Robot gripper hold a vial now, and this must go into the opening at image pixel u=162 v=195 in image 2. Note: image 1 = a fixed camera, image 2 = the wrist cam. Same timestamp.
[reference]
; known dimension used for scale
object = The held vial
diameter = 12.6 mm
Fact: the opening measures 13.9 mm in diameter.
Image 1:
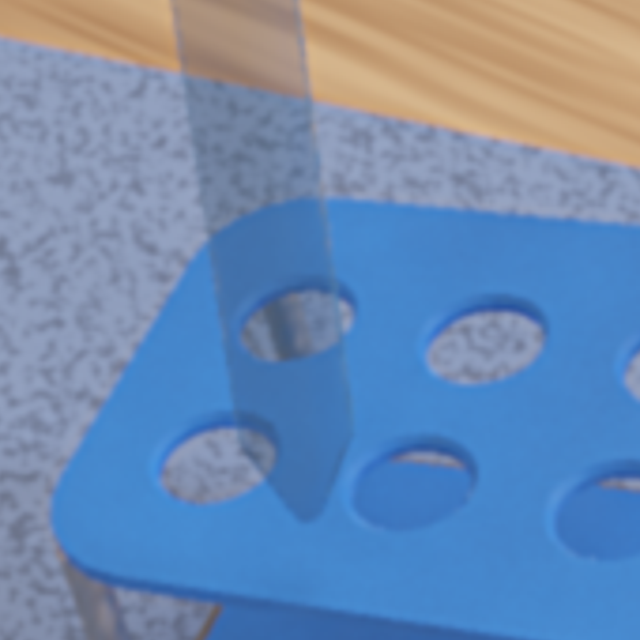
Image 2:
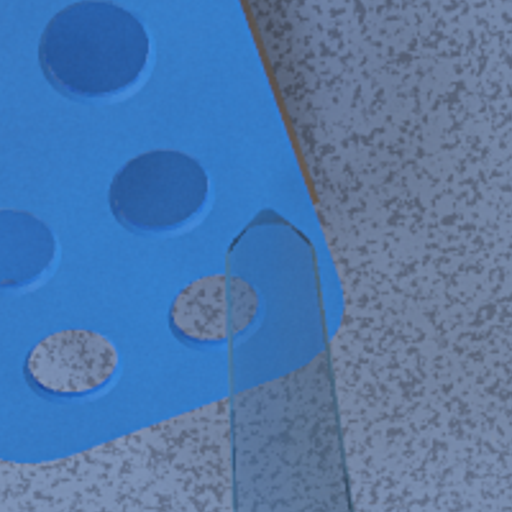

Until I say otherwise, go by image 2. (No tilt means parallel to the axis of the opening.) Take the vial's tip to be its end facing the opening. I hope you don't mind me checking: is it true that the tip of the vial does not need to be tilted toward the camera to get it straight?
No
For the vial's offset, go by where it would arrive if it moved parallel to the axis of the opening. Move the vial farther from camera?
No
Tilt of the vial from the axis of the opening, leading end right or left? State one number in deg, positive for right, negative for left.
8
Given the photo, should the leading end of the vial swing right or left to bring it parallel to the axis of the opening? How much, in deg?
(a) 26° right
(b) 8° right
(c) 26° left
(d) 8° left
d
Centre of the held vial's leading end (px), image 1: [308, 513]
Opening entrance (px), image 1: [408, 482]
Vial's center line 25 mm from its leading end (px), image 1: [281, 327]
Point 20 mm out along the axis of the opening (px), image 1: [373, 350]
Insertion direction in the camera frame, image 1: [0.26, 0.75, 0.61]
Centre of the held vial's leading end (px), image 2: [266, 217]
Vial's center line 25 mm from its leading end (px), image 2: [276, 323]
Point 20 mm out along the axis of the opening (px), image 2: [179, 273]
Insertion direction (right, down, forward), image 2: [-0.21, -0.56, 0.80]
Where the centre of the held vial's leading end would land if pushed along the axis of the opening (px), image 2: [258, 192]
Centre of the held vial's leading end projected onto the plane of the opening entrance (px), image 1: [321, 558]
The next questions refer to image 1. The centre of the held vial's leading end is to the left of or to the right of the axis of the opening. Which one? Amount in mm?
11.7 mm left
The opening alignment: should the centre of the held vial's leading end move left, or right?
Right
